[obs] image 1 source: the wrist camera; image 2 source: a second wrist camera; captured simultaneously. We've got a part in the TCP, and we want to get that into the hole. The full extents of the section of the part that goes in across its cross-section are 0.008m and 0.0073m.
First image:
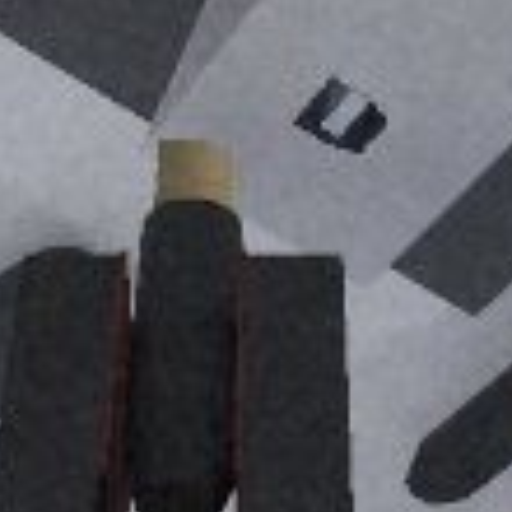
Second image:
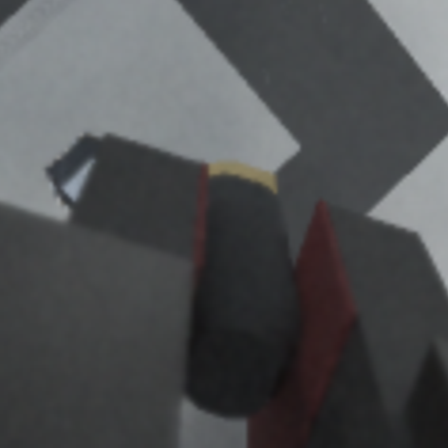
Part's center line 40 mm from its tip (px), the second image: (231, 325)
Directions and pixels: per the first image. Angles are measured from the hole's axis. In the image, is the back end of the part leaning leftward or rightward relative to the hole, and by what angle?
Rightward, 11°
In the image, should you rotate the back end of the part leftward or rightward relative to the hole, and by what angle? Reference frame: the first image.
Leftward, 11°
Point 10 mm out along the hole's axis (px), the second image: (107, 192)
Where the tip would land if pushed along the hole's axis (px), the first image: (217, 119)
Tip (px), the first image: (196, 171)
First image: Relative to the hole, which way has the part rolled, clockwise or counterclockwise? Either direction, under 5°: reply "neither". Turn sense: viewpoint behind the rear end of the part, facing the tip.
Counterclockwise
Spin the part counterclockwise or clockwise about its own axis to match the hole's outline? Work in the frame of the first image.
Clockwise
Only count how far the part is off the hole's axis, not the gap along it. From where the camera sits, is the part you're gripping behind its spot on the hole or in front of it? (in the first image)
Behind
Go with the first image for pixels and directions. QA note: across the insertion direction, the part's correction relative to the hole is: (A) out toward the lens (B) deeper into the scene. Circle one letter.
A
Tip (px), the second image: (230, 196)
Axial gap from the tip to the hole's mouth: 8 mm
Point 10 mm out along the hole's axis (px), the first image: (321, 184)
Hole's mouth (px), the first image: (343, 119)
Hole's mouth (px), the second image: (91, 176)
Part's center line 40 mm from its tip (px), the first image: (181, 433)
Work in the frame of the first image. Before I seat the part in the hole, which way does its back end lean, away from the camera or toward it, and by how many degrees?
Toward the camera, by 12 degrees.
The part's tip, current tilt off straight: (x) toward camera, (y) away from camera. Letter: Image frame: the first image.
y
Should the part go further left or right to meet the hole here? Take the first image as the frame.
right
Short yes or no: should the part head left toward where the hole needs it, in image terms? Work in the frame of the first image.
No
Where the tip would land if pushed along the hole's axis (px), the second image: (210, 183)
